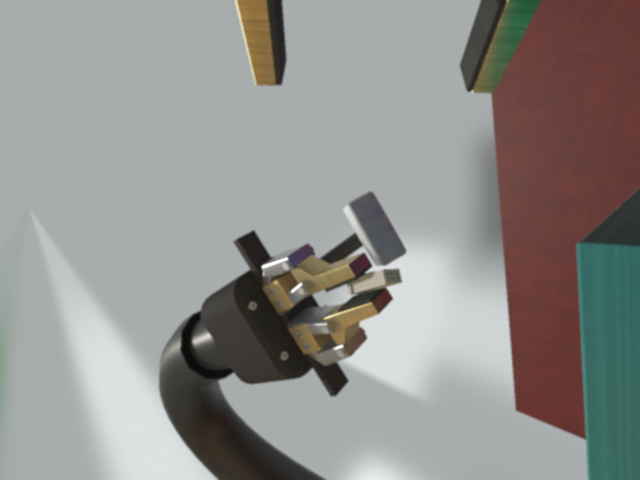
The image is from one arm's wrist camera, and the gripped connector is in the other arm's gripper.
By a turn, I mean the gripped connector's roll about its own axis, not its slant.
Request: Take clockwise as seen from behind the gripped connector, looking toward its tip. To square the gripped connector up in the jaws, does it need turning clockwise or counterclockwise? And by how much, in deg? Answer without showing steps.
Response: 26 degrees clockwise
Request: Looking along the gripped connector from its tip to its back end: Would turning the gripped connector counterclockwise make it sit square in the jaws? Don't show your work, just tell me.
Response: Yes
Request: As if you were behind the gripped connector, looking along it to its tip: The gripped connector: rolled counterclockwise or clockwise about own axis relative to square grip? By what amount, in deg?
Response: 26 degrees counterclockwise
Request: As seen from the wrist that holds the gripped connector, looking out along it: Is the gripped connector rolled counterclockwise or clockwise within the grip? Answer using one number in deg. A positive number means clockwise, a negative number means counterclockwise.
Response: -26
